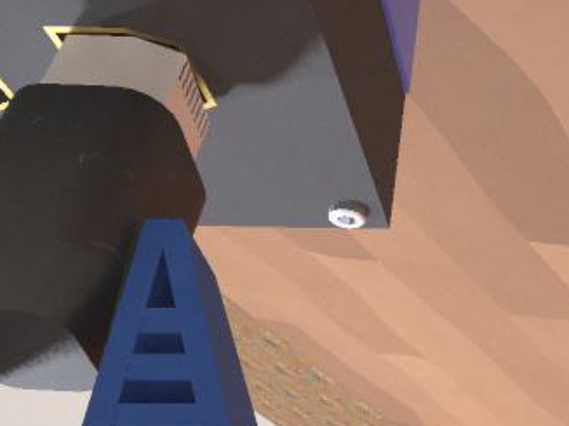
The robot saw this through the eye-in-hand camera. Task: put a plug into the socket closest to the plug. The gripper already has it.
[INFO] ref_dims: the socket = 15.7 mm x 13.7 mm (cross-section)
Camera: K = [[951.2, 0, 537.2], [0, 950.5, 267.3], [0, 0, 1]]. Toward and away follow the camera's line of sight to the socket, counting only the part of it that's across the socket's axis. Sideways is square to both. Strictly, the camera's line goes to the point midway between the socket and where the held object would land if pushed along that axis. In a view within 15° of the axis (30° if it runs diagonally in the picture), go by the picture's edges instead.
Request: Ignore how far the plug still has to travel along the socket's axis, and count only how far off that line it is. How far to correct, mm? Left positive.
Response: 1.0 mm

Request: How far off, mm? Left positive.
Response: -1.0 mm

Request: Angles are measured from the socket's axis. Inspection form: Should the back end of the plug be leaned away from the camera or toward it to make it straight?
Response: The back end should be leaned 9.7° away from the camera.

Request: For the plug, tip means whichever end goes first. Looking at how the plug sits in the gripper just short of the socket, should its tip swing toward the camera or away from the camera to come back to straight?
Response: Its tip should swing 9.7° toward the camera.

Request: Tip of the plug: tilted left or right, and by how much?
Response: Right by 6.3°

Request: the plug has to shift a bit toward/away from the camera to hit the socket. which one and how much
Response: away, 0.7 mm
